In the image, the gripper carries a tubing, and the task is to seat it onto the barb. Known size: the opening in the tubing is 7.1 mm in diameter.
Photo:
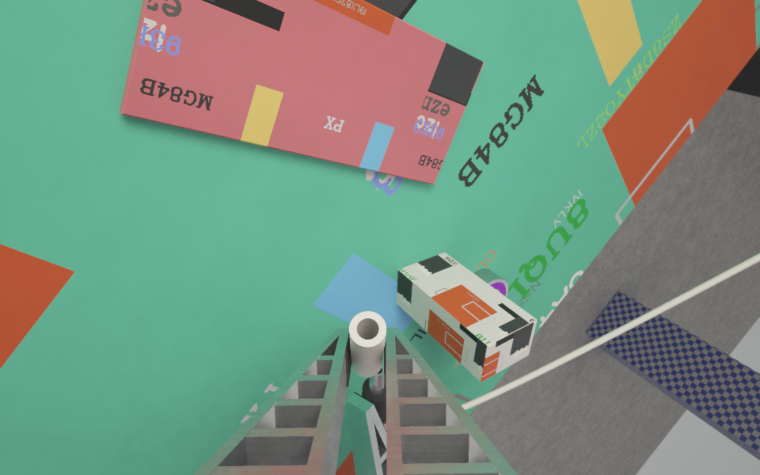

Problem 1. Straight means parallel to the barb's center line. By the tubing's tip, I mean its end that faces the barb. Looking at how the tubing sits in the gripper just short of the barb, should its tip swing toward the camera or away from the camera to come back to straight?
Its tip should swing 12° toward the camera.

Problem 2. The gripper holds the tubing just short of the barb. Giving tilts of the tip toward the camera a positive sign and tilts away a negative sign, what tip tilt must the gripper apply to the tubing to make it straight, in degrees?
+12°

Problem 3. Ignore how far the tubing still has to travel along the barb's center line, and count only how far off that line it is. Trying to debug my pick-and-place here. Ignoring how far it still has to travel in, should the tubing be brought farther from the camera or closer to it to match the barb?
Farther

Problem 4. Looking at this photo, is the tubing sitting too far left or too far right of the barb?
It's sitting too far left.

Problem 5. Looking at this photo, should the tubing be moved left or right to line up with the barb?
It should be moved right.

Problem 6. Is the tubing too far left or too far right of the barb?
left
